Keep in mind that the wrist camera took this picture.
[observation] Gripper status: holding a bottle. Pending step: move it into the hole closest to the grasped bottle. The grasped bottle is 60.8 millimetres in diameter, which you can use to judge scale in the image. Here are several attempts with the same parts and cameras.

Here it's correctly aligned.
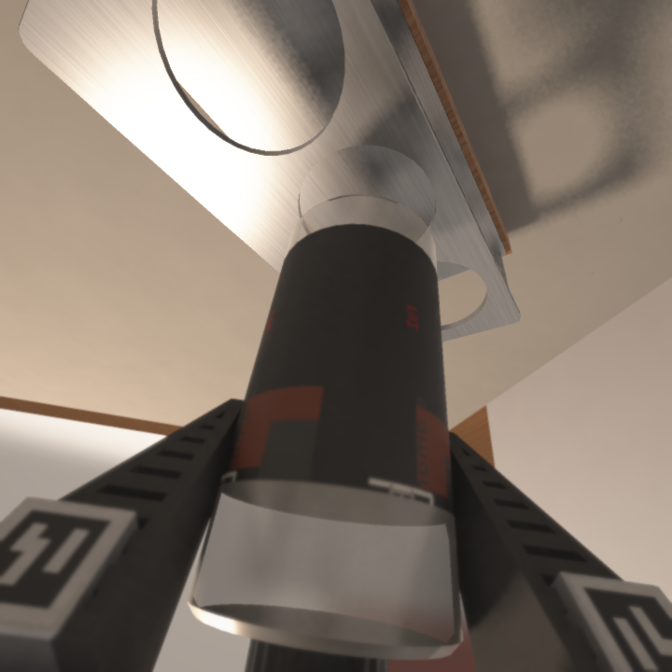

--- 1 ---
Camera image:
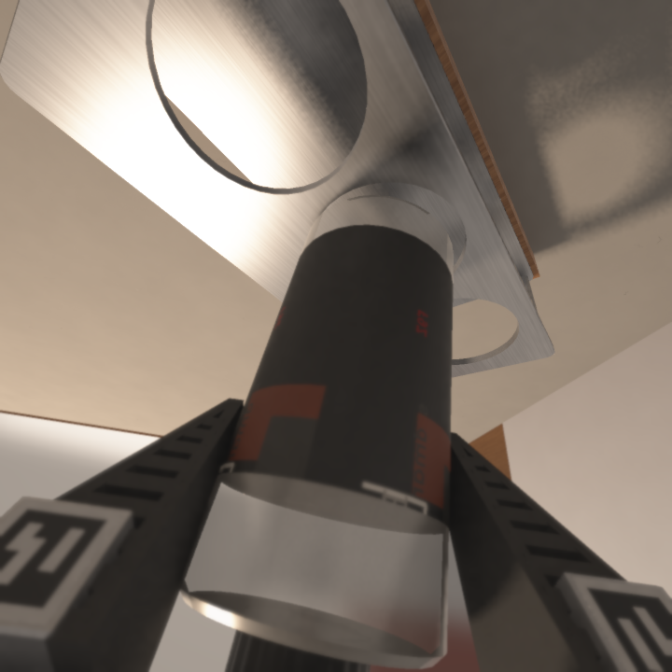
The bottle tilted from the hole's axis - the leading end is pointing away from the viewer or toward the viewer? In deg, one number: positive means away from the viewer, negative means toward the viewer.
0
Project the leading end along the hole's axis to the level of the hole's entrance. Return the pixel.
(377, 252)
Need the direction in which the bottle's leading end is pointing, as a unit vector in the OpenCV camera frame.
[0.20, -0.81, 0.54]

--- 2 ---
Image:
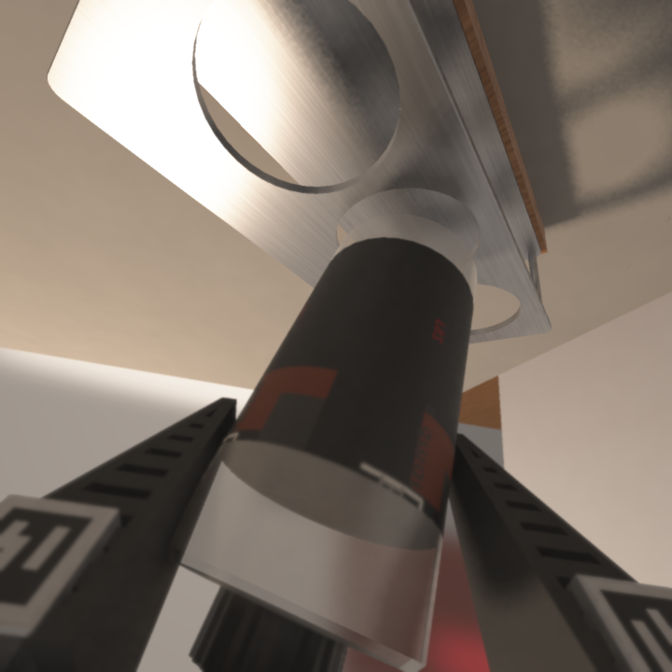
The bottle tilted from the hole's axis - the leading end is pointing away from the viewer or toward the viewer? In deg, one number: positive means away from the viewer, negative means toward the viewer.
17
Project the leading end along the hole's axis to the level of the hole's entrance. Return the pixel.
(404, 244)
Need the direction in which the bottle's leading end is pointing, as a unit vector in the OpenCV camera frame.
[0.34, -0.72, 0.61]

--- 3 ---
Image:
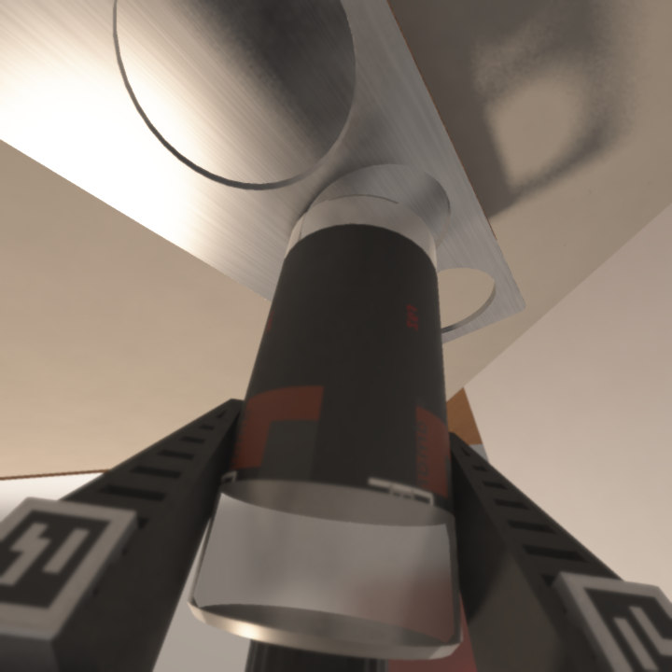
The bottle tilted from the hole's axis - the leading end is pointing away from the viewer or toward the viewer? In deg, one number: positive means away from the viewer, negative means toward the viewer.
5
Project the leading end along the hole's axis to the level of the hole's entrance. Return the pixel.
(358, 242)
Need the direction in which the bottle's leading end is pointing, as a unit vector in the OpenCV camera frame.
[0.11, -0.82, 0.56]
